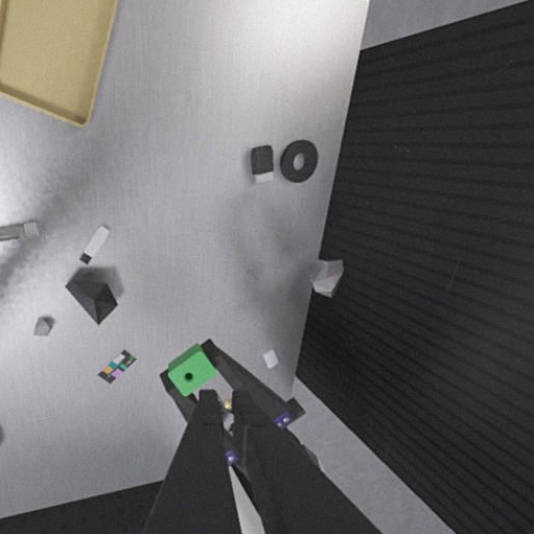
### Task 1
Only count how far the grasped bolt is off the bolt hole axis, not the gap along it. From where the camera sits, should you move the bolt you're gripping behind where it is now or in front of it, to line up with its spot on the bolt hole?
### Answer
In front

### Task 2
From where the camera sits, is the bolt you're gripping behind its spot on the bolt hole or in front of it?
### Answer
Behind

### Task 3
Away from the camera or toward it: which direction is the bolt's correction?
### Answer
Toward the camera.

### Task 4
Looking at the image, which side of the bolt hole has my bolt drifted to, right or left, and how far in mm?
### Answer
Right, 11.6 mm

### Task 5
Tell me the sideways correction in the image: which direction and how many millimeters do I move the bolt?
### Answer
Left, 11.6 mm

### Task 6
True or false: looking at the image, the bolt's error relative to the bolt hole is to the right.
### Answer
True

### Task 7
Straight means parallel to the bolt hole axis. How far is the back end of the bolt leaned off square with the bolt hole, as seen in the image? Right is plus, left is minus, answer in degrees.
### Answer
4°

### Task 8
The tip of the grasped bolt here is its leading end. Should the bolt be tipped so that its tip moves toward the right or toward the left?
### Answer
Its tip should move toward the right.

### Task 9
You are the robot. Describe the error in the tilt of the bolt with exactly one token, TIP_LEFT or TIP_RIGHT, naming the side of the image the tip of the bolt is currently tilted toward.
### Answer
TIP_LEFT
